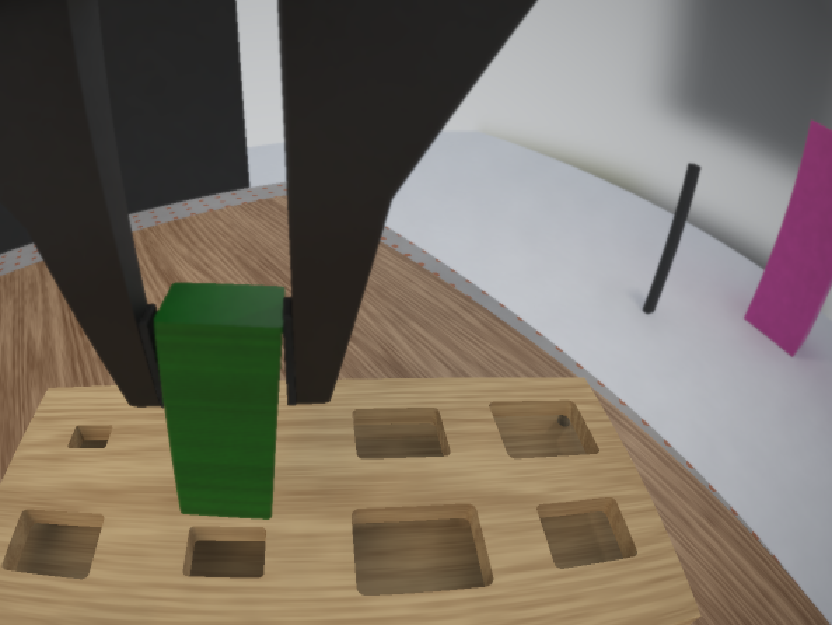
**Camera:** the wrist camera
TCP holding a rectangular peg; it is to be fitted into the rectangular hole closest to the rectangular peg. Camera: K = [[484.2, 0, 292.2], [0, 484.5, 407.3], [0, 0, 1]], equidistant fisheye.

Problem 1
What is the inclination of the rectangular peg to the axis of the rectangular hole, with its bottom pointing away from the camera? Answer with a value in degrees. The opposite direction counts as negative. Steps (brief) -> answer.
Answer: If it were straight, the rectangular peg would be seen about 38° from end-on
It's seen about 40° from end-on
Its upper end leans 40 - 38 = 2° further from the camera, so its bottom points nearer to the camera
=> -2

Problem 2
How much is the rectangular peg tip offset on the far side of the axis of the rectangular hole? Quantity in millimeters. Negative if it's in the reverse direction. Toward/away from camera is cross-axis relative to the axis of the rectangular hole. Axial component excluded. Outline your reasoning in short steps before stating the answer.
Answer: Bottom at (228, 491), rectangular hole at (224, 551)
Gap along the axis ≈ 21.0 mm
Pushed straight in, it lands at (241, 545)
Its miss has a component of 1.7 px further from the camera
Scale that way ≈ 3.65 px/mm
Offset = 1.7 / 3.65 = 0.5 mm
=> 0.5

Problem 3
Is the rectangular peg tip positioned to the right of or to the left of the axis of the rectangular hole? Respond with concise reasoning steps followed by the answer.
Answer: Bottom at (228, 491), rectangular hole at (224, 551)
Gap along the axis ≈ 21.0 mm
Pushed straight in, it lands at (241, 545)
Its miss has a component of 17.3 px to the right
Scale that way ≈ 4.3 px/mm
Offset = 17.3 / 4.3 = 4.0 mm
=> right

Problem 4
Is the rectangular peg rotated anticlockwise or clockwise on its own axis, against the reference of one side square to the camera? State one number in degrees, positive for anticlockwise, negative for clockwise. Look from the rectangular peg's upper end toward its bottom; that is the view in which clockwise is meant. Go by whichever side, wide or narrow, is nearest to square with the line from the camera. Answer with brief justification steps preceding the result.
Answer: Across its bottom, its midline runs from (184, 488) to (273, 494)
Square to the camera, that would run from (184, 493) to (273, 489)
So it's rolled about 8° clockwise
=> -8

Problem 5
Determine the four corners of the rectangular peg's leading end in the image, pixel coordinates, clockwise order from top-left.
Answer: (189, 465), (274, 470), (271, 520), (179, 513)

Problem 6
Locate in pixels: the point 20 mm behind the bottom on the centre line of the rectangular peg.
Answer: (225, 414)

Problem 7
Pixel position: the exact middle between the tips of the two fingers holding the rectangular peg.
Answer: (229, 396)

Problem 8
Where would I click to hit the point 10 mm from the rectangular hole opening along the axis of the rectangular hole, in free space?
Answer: (218, 528)

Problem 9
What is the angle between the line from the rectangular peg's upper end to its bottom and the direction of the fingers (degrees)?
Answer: 7

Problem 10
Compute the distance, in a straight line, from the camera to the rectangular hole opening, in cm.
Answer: 11.4 cm

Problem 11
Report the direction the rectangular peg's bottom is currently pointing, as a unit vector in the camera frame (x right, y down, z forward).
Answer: [-0.06, 0.77, 0.64]
